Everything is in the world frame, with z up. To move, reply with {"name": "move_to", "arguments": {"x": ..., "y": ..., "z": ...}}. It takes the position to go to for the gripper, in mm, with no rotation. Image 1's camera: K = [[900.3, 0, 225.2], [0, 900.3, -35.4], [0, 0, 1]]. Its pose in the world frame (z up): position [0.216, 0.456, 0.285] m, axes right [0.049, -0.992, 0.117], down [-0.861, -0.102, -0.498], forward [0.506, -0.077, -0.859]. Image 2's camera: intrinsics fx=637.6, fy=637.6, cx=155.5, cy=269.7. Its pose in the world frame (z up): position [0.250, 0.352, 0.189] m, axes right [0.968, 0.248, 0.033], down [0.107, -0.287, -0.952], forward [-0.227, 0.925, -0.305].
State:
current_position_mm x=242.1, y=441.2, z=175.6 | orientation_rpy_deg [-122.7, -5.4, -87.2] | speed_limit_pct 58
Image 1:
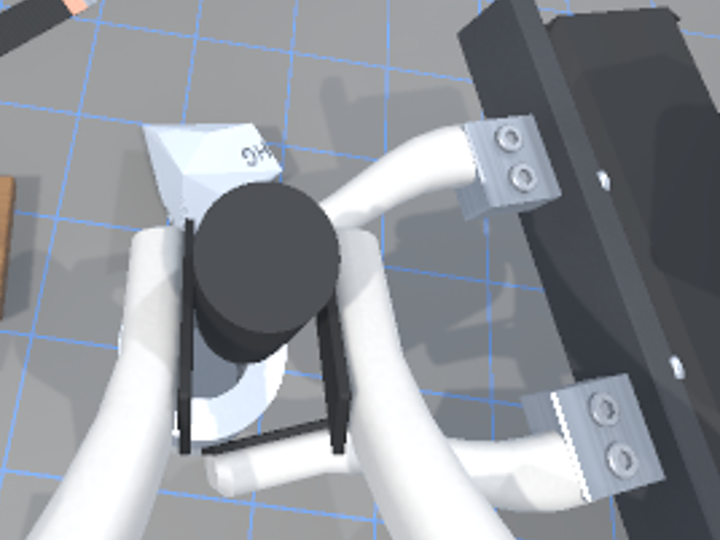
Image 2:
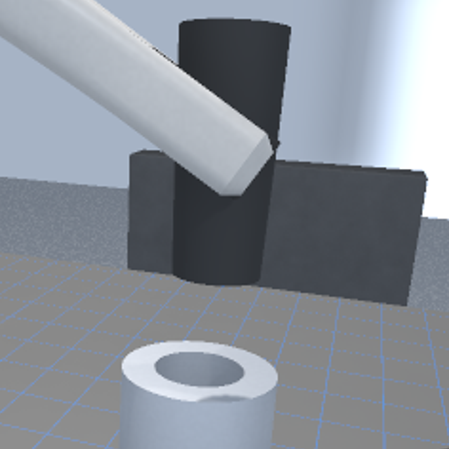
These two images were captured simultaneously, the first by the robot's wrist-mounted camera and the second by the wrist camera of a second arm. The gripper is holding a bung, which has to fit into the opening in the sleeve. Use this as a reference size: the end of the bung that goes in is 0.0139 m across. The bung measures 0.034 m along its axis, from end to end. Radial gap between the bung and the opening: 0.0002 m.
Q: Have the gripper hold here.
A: {"name": "move_to", "arguments": {"x": 242.1, "y": 441.2, "z": 175.6}}
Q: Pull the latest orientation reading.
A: [-122.7, -5.4, -87.2]
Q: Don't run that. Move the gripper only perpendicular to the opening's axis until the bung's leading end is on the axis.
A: {"name": "move_to", "arguments": {"x": 239.9, "y": 446.1, "z": 175.3}}
